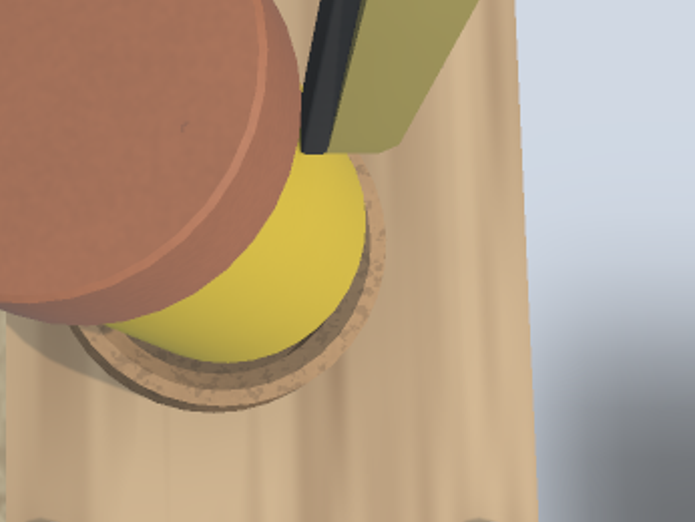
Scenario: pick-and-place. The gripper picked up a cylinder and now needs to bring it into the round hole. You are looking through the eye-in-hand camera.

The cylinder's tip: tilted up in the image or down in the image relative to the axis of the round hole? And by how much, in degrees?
Up, 1 degree
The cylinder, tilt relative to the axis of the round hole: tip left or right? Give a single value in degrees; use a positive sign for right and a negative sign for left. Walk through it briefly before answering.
Tip at [228, 226]
50 mm back along its center line: [126, 143]
If it were straight, that would be at [293, 130]
The difference has a component of 164.7 px left
At about 11.93 px/mm, that's 164.7 / 11.93 = 13.8 mm
Its tail end leans asin(13.8 / 50) = 16° that way, so its tip points right
Answer: +16
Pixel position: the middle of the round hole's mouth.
[219, 239]
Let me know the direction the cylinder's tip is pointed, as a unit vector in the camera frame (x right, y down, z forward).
[0.28, 0.15, 0.95]
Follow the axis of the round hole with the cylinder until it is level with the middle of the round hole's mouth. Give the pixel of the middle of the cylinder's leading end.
[219, 240]
